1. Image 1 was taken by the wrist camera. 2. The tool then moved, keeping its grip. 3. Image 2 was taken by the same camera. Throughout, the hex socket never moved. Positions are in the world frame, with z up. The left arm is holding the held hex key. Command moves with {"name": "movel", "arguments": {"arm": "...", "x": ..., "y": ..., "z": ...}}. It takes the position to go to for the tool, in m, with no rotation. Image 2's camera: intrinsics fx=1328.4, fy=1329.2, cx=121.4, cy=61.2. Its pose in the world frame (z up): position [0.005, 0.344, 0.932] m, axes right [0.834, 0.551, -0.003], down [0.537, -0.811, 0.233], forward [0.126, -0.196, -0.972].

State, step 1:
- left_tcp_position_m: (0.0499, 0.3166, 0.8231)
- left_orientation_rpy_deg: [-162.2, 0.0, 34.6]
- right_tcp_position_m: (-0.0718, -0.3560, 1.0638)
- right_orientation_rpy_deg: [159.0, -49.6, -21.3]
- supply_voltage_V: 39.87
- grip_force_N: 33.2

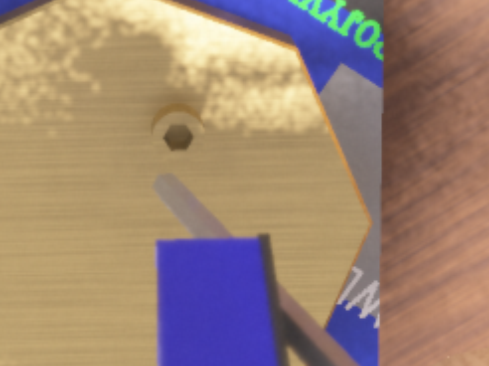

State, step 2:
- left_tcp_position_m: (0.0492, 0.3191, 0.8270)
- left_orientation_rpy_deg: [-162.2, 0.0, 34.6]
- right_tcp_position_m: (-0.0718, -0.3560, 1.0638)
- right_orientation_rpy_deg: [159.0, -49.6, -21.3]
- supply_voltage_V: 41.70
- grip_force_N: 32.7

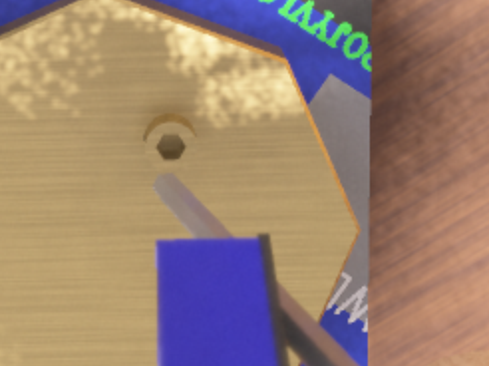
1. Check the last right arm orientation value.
[159.0, -49.6, -21.3]
